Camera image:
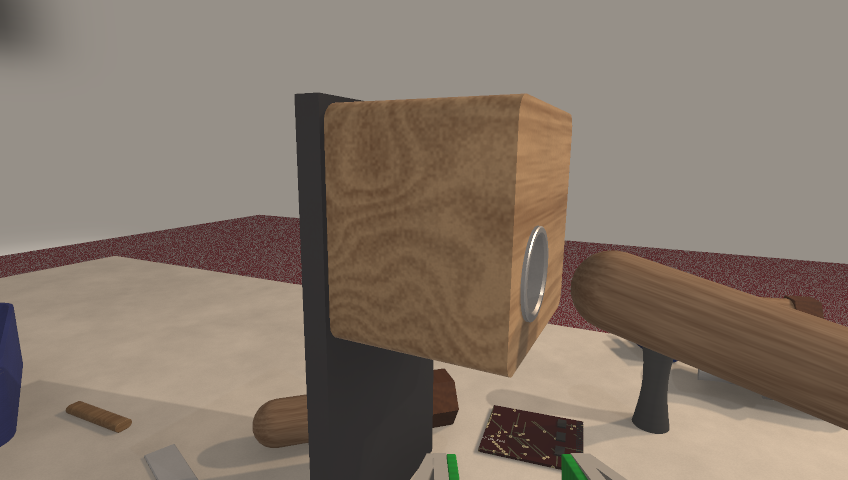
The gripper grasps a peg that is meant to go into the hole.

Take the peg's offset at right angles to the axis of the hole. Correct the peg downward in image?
Yes
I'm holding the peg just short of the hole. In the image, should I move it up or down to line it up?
down
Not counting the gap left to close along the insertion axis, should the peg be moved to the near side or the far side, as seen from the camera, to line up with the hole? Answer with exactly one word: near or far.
near
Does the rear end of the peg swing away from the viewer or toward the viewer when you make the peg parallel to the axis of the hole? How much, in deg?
3 degrees toward
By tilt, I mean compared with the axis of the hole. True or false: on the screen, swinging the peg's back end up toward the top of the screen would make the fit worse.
False
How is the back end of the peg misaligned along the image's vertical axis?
Tilted down
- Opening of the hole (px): (537, 274)
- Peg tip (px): (573, 275)
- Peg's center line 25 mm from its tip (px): (651, 305)
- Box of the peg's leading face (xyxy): [570, 268, 576, 283]
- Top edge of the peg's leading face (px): (576, 268)
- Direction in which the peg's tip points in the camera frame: [-0.86, -0.34, 0.39]
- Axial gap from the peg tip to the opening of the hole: 11 mm
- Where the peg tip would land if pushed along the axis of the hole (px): (541, 271)
